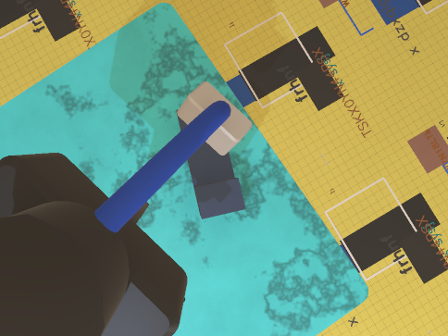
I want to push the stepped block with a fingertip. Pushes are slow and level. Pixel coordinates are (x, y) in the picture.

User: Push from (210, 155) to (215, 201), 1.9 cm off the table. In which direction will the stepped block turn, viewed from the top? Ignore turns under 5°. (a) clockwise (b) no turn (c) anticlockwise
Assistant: b
